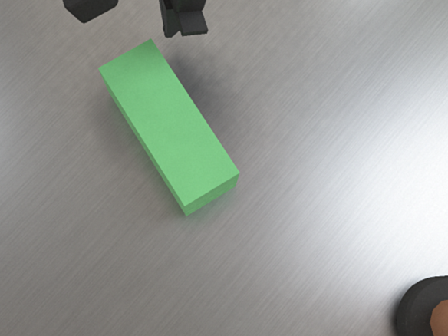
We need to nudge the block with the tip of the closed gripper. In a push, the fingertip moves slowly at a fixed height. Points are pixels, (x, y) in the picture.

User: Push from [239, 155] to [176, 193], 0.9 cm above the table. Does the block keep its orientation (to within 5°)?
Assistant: No
